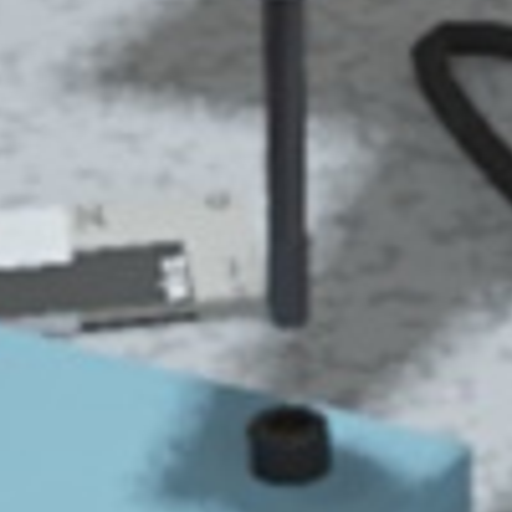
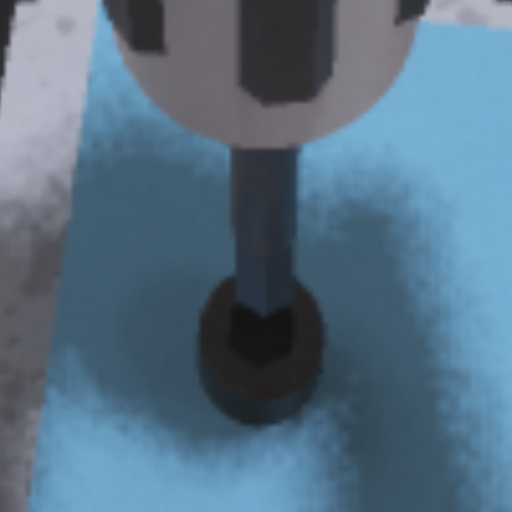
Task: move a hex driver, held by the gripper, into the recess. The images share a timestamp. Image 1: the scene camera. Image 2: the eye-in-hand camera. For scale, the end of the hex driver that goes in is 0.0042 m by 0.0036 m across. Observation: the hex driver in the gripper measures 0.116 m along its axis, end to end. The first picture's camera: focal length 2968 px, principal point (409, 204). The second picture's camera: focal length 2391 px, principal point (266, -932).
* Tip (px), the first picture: (288, 324)
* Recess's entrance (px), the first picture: (288, 422)
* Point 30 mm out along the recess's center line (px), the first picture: (274, 150)
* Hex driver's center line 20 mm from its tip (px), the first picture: (285, 140)
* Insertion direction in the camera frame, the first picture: [0.03, 0.91, 0.42]
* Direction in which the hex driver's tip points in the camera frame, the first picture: [0.00, 0.91, 0.42]
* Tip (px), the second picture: (265, 284)
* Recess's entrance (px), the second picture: (261, 330)
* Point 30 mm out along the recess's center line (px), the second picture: (274, 137)
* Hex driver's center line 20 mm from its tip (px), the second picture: (265, 153)
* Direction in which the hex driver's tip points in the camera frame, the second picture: [0.00, 0.73, 0.68]
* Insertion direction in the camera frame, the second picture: [-0.03, 0.74, 0.68]
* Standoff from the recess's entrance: 10.7 mm
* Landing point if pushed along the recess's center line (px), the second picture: (260, 346)
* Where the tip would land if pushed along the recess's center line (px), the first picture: (293, 418)
